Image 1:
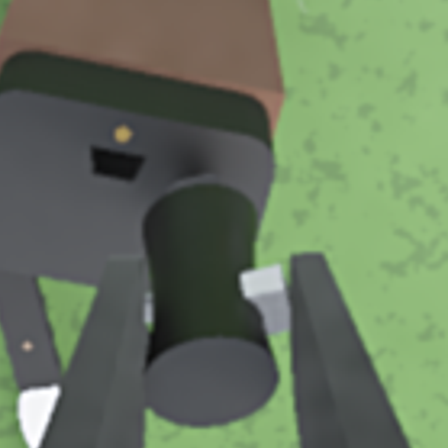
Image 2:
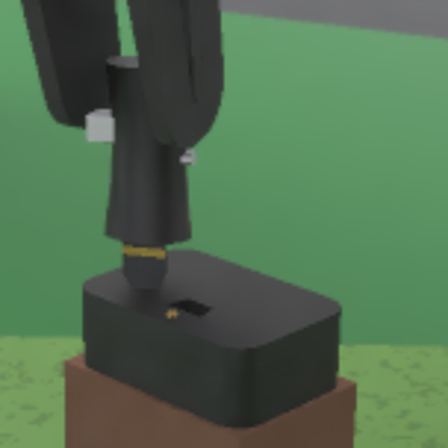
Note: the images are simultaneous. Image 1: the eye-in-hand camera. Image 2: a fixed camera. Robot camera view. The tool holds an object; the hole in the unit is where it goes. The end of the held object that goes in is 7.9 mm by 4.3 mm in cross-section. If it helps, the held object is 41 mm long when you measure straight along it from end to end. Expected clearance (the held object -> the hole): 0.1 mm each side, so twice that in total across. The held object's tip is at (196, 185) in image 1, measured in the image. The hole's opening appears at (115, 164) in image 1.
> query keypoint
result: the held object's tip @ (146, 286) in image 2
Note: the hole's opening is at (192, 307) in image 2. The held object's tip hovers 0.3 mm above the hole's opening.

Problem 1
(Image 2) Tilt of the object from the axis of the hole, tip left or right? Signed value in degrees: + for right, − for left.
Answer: -0.9
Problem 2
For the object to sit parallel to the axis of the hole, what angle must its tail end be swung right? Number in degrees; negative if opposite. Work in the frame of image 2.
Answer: -0.9
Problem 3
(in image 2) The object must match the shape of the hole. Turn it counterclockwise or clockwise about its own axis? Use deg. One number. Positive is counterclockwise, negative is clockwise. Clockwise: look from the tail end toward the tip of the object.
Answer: -28.5
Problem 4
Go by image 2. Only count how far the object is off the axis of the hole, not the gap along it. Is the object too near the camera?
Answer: No
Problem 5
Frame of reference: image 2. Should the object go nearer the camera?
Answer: Yes
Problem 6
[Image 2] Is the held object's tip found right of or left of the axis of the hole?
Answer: left
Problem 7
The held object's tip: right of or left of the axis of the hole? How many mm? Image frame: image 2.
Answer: left, 8.2 mm
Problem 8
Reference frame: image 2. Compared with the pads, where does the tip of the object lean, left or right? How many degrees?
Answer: right, 2.0 degrees
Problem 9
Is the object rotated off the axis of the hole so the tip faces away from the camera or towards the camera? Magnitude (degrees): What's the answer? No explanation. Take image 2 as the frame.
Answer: towards, 5.5 degrees
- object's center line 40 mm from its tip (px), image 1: (210, 380)
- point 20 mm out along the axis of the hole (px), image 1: (106, 238)
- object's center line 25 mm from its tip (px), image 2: (149, 150)
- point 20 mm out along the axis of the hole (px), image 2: (193, 199)
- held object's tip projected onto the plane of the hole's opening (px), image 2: (146, 288)
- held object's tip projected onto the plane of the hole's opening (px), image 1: (196, 184)
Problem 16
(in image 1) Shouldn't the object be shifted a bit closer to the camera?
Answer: Yes
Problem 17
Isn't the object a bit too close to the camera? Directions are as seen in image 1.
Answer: No
